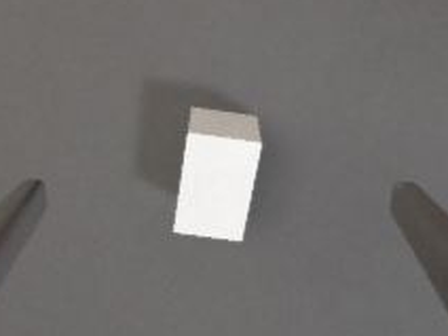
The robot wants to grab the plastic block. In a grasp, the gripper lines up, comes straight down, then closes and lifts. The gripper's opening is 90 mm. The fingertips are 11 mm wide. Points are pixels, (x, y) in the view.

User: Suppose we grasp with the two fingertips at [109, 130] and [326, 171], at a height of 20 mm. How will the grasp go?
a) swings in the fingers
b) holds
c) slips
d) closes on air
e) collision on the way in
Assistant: b
